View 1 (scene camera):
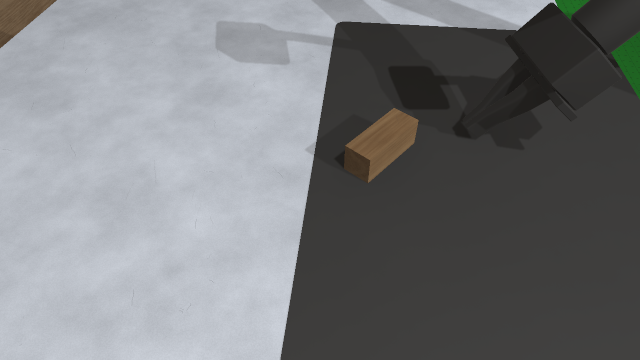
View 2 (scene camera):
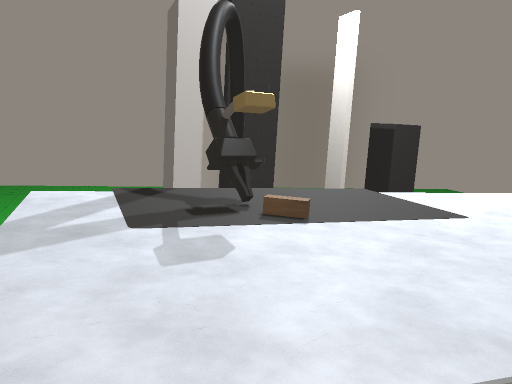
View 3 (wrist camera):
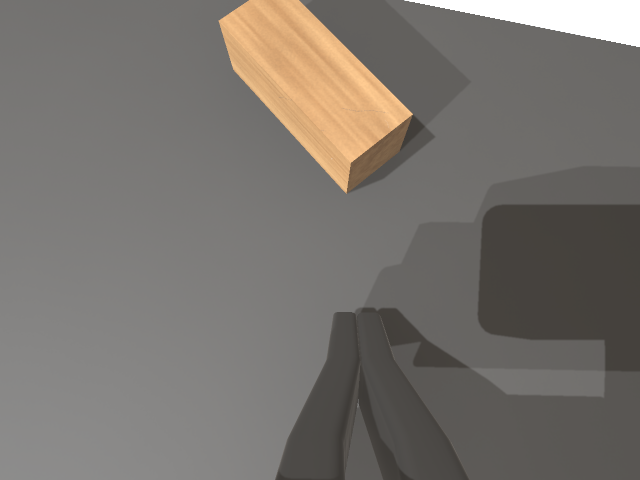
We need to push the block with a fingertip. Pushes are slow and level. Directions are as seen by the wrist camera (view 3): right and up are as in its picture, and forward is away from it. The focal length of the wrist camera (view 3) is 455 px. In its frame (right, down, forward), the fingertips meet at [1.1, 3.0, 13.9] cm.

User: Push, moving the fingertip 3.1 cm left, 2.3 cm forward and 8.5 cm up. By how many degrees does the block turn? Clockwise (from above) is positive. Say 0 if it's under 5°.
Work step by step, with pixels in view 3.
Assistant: The push goes from [355, 337] to [263, 85].
In view 3, it goes mostly up.
The center of mass is at [313, 89]. Projected to the push's height, it's at [313, 94].
The push's line passes left of the center of mass.
Pushing up, left of the center of mass, turns it clockwise.
Answer: 8
